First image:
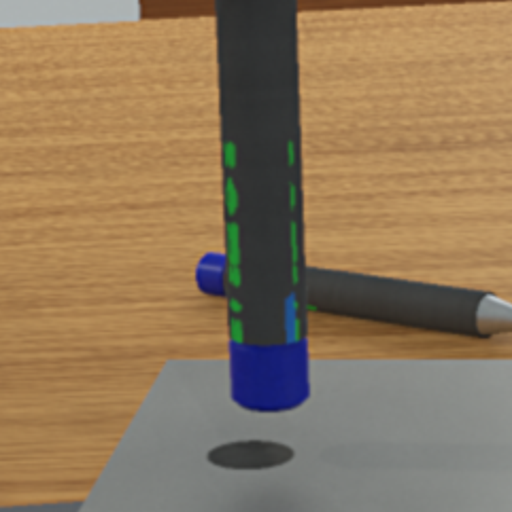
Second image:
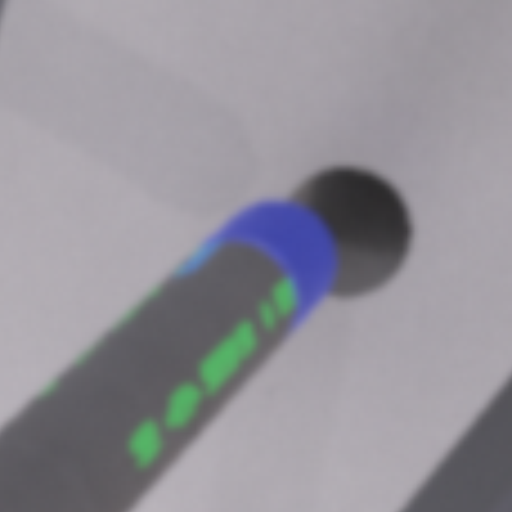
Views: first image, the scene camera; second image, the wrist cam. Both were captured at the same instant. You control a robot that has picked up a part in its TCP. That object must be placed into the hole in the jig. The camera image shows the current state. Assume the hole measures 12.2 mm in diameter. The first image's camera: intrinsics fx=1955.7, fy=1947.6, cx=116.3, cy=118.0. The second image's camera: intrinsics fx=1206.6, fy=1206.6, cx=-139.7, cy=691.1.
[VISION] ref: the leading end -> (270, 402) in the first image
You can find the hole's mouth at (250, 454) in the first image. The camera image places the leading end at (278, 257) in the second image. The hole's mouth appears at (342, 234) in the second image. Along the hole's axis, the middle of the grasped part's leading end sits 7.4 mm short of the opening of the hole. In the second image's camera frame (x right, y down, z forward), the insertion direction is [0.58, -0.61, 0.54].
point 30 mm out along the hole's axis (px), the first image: (240, 244)
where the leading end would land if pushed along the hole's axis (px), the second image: (310, 224)

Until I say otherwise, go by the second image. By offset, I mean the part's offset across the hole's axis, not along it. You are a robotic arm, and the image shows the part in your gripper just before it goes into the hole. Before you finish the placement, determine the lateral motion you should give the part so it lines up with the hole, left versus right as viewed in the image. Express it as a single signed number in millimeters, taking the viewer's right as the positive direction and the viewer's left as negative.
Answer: +3.1 mm

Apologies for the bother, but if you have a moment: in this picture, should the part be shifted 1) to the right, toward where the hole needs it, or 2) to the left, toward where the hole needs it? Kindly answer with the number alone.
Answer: 1
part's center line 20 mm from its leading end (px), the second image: (178, 357)
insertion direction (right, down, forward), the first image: [0.06, 0.99, 0.16]
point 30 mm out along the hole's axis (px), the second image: (201, 389)
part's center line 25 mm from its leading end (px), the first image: (264, 225)
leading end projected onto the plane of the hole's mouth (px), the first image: (272, 453)

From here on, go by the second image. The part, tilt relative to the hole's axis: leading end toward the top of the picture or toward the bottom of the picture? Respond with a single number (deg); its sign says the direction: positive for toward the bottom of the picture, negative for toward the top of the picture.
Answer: 1
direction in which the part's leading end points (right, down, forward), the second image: [0.59, -0.60, 0.54]
